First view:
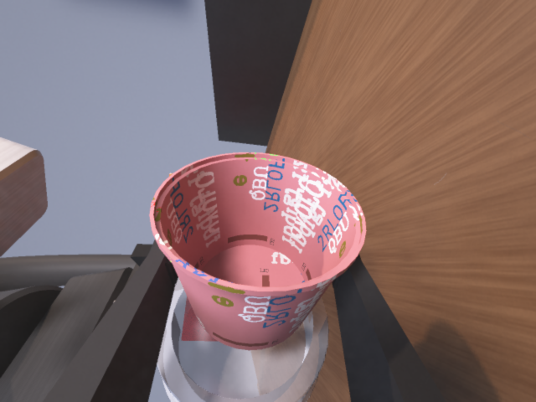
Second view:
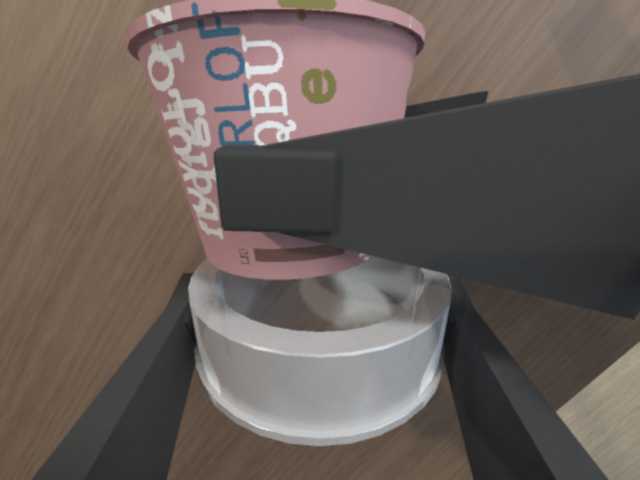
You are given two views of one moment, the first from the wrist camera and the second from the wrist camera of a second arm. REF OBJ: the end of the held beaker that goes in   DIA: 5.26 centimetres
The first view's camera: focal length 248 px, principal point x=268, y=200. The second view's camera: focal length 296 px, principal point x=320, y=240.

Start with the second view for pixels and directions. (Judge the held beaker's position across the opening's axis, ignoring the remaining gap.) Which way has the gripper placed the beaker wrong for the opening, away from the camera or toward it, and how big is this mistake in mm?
Away from the camera, 3.1 mm.
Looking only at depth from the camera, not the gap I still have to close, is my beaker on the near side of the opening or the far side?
It's on the far side.
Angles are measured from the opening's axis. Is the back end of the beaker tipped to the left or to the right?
left
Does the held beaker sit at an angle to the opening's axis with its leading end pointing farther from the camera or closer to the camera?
closer
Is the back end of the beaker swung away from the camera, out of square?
Yes
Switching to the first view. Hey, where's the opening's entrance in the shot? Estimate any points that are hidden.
x=244, y=312
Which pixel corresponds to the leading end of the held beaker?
x=251, y=287
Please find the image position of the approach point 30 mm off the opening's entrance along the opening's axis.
x=245, y=273
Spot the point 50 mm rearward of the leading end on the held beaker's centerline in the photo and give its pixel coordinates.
x=261, y=201
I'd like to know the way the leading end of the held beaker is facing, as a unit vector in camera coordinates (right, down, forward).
[-0.10, 0.79, 0.60]
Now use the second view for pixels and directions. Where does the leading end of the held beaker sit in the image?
x=295, y=239
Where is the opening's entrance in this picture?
x=320, y=265
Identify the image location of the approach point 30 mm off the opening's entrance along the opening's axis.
x=320, y=168
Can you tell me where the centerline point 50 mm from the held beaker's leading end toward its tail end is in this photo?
x=282, y=55
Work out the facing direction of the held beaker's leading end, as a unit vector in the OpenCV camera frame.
[0.04, 0.94, 0.35]
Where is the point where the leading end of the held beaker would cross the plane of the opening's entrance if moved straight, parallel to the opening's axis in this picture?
x=296, y=262
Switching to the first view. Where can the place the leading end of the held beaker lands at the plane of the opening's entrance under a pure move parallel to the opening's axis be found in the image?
x=251, y=296
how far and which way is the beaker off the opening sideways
2.9 mm right
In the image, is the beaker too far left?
No
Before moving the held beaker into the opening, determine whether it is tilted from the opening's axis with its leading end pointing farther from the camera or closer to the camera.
closer
